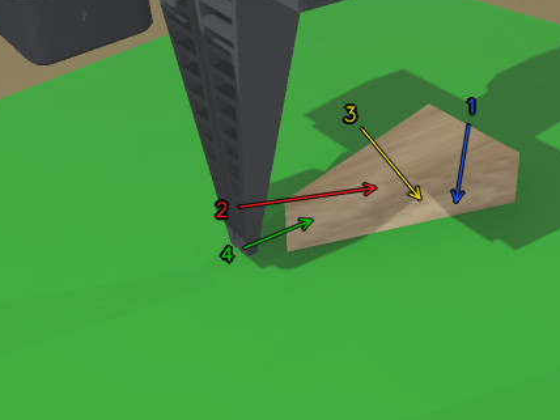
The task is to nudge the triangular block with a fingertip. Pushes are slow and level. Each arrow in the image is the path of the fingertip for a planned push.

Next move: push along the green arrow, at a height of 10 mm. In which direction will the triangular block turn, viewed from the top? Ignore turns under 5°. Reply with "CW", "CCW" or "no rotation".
no rotation

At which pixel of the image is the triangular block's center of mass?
(413, 174)

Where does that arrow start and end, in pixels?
From (243, 247) to (311, 220)
